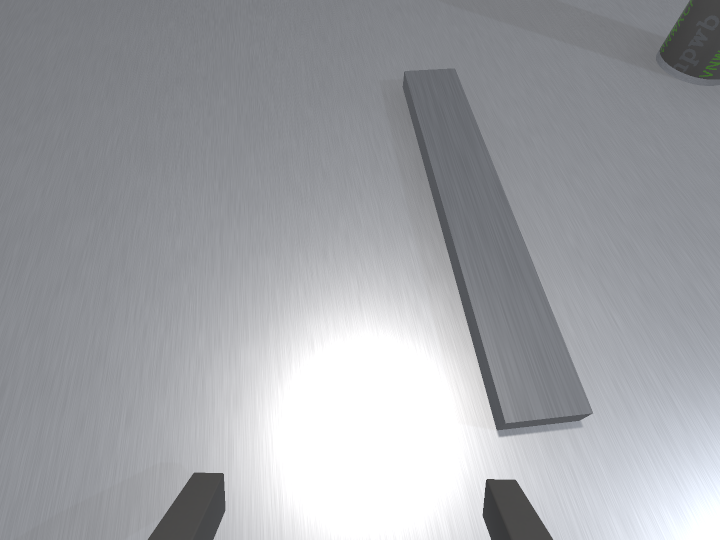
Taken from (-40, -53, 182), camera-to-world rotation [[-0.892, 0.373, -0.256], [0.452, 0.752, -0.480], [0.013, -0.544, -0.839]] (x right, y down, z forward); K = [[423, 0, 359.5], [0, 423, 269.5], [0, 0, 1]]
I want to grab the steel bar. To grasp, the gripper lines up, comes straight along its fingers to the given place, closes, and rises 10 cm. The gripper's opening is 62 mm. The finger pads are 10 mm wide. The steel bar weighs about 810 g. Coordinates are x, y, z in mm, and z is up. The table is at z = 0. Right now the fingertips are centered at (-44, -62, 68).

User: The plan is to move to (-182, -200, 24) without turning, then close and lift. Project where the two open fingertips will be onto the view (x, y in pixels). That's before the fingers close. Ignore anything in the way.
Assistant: (409, 131) and (518, 134)

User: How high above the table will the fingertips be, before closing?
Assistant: 24 mm

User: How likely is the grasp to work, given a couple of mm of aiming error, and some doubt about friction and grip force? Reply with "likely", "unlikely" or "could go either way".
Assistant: unlikely

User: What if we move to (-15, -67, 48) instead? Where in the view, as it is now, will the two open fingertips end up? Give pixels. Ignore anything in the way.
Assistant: (129, 534) and (361, 539)

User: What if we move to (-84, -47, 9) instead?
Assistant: (386, 494) and (557, 498)
